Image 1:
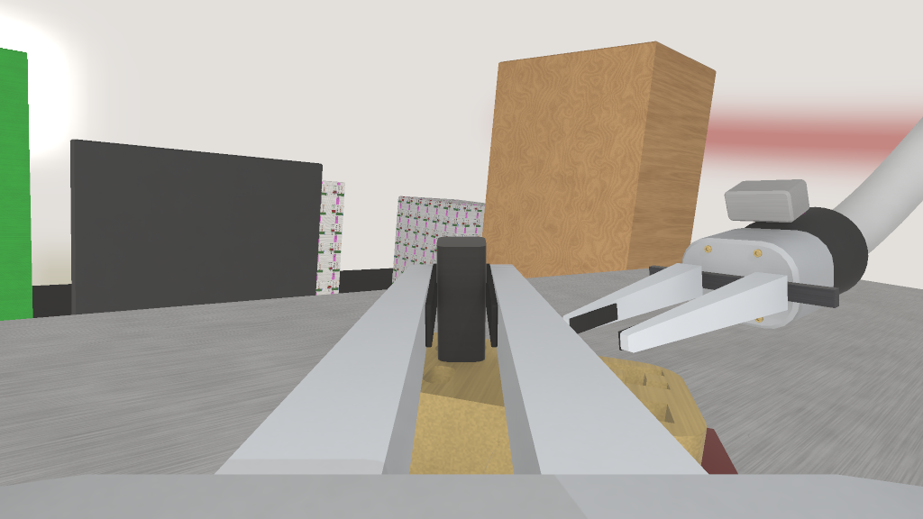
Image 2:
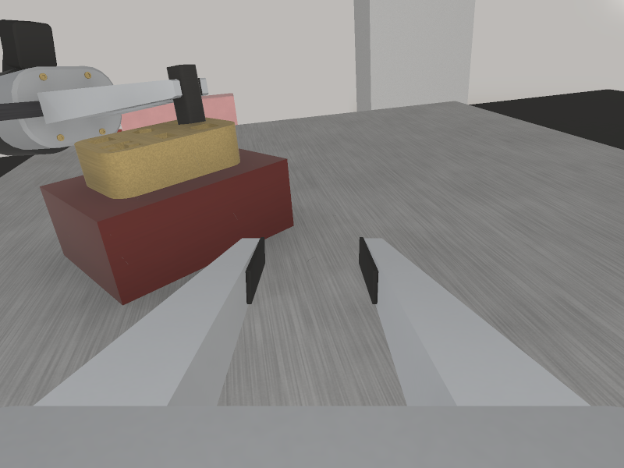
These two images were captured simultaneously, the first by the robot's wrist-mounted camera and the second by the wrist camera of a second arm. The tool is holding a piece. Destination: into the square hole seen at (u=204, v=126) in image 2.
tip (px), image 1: [461, 352]
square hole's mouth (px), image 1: [461, 347]
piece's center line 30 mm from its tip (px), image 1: [461, 252]
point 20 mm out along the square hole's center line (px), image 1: [467, 284]
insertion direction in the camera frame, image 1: [-0.09, 0.99, 0.14]
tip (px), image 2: [192, 122]
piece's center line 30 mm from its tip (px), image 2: [182, 71]
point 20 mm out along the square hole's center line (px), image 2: [197, 92]
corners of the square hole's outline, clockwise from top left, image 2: [187, 127], [207, 123], [220, 125], [200, 130]
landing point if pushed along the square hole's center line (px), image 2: [192, 125]
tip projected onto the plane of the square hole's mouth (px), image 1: [460, 357]
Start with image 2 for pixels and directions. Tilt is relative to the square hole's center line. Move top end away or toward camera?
toward
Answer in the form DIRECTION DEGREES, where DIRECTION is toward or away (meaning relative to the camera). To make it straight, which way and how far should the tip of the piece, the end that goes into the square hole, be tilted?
away 8
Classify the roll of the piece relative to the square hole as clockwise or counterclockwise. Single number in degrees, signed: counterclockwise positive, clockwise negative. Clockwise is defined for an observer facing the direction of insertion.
13
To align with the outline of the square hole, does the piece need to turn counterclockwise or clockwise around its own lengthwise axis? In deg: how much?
clockwise, 13°
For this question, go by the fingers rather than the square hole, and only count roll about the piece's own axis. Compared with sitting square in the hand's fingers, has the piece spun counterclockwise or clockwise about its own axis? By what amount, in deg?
0°
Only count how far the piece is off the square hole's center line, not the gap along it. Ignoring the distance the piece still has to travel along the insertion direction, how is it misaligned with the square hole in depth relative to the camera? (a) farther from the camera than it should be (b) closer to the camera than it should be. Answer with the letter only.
a
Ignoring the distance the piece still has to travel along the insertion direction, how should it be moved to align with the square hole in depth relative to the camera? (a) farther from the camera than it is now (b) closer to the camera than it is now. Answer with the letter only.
b
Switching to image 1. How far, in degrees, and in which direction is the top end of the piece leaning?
5° to the left
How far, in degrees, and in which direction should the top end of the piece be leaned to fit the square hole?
5° to the right
